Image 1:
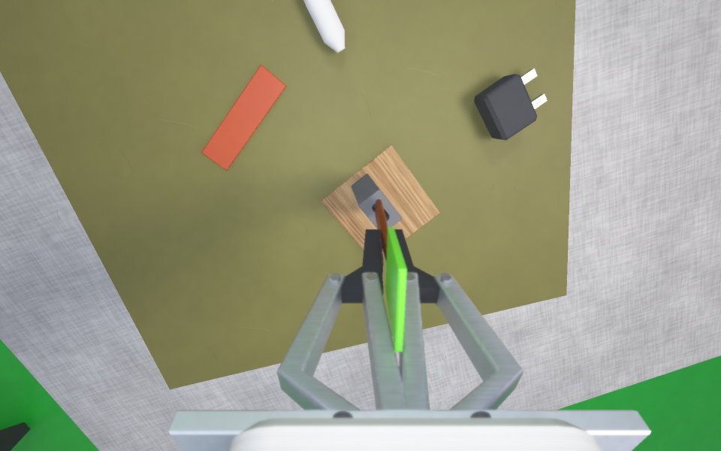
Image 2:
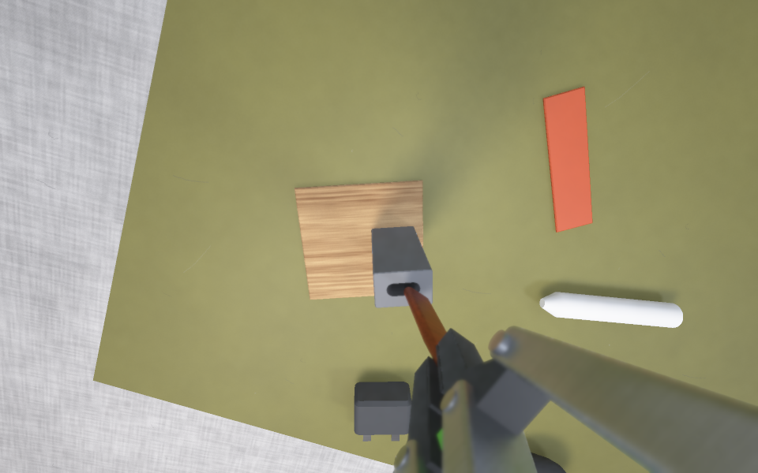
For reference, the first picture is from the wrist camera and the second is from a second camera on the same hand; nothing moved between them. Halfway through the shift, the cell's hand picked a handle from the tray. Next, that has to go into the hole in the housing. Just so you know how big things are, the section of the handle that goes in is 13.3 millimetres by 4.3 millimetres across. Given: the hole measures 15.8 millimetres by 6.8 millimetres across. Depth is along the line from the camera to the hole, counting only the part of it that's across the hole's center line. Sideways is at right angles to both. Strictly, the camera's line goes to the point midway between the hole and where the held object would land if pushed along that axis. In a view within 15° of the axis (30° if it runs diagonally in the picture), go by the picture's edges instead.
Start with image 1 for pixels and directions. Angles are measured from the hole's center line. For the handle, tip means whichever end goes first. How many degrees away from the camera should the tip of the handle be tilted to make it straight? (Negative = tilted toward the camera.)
-3°
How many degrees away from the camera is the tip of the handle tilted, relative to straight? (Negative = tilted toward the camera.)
3°
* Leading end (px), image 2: (414, 292)
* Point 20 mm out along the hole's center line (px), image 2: (408, 312)
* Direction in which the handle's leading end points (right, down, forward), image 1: [0.00, -0.33, 0.95]
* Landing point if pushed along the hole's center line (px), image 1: (377, 206)
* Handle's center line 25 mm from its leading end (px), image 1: (380, 217)
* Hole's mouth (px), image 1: (380, 212)
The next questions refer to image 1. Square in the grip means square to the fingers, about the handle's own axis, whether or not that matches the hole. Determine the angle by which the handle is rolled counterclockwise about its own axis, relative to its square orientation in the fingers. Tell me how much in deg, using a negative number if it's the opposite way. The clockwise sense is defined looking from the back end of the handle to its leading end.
0
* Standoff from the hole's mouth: 0.22 cm
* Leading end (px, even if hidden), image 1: (378, 207)
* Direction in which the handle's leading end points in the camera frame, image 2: [-0.09, -0.26, 0.96]
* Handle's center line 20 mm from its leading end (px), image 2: (424, 313)
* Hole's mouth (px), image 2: (403, 289)
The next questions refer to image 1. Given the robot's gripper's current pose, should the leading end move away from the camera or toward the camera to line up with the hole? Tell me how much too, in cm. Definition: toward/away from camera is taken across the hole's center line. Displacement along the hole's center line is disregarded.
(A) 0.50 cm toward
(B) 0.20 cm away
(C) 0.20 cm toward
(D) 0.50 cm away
D
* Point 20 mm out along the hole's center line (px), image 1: (386, 221)
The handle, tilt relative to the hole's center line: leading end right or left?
Right
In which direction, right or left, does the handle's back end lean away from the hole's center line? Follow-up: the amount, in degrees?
Left, 5°
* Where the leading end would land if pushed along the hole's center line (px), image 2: (414, 290)
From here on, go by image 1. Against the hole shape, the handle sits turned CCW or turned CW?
CW
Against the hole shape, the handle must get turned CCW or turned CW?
CCW
